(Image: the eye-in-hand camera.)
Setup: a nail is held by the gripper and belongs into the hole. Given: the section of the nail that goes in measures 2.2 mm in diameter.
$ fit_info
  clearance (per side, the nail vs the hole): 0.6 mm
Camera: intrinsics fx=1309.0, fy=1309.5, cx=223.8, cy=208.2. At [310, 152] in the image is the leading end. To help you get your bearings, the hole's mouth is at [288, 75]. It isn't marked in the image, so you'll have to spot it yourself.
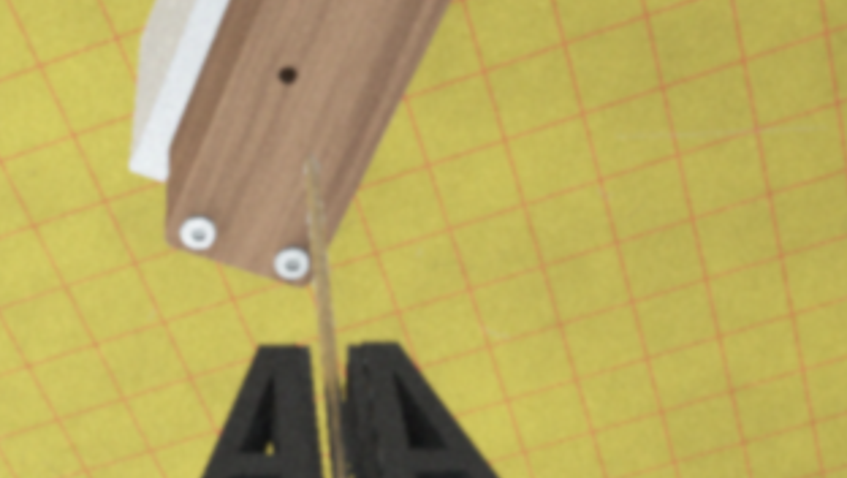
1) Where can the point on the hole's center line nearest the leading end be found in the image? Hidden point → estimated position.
[301, 162]
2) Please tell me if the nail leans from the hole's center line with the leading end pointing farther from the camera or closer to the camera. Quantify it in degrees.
Closer, 6°
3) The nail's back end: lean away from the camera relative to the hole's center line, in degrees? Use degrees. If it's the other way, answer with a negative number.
6
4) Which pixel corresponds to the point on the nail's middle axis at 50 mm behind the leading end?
[331, 379]
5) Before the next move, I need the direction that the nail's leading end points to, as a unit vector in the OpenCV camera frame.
[0.00, -0.58, 0.81]
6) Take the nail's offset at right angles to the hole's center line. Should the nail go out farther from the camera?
Yes
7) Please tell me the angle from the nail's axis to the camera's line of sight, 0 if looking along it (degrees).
33°
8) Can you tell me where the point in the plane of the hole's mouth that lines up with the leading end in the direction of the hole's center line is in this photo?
[295, 66]
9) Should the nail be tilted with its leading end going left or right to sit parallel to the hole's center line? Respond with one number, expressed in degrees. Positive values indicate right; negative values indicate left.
-2
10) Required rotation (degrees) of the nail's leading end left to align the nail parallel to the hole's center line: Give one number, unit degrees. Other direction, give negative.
2
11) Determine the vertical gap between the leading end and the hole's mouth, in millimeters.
32.7 mm
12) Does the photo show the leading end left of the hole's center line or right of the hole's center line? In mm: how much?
Right, 1.5 mm
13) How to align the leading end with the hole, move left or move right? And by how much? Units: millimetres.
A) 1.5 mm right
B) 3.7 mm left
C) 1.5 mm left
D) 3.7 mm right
C
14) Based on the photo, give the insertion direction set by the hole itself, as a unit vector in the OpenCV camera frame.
[-0.02, -0.49, 0.87]
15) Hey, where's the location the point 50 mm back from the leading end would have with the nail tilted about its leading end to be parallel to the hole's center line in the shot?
[343, 344]
